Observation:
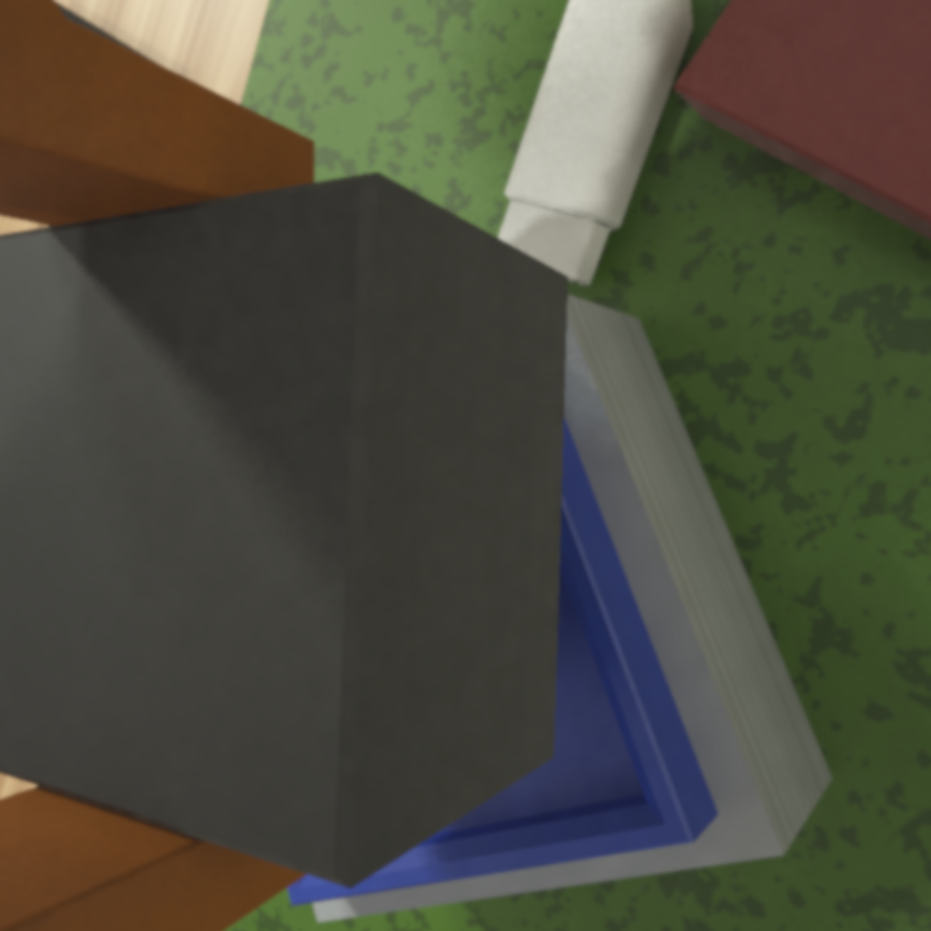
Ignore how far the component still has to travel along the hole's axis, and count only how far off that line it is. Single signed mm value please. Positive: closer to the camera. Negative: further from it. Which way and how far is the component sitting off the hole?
9.0
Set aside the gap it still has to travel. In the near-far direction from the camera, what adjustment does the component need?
Move it farther from the camera.
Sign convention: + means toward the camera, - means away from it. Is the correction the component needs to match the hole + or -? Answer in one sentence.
The correction is -.
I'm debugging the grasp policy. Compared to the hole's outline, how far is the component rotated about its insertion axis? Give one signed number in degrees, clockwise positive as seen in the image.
23°
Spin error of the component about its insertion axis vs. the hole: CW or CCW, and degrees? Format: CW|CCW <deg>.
CW 23
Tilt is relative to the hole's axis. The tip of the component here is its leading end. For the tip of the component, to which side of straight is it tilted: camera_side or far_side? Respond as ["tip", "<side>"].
["tip", "far_side"]
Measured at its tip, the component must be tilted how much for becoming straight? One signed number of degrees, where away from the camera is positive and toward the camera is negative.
-3°
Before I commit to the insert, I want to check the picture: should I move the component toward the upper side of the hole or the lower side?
Move it toward the lower side in the picture.
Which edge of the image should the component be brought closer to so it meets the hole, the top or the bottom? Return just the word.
bottom
